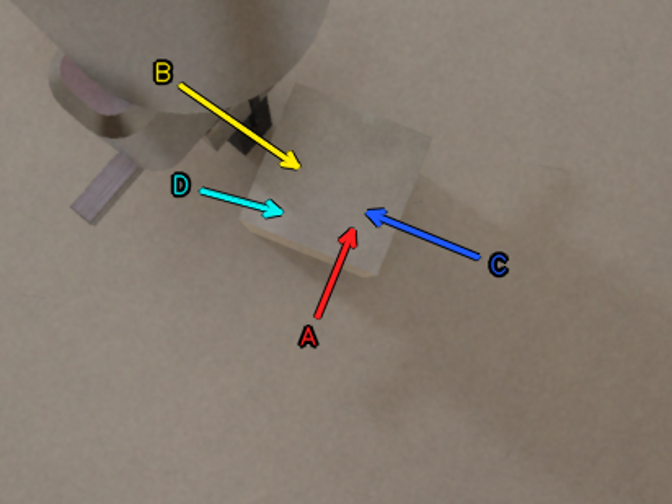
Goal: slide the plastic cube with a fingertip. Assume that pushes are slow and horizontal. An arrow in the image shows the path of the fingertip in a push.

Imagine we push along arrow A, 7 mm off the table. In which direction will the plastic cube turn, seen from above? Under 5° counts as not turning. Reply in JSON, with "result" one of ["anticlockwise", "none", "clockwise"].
{"result": "anticlockwise"}
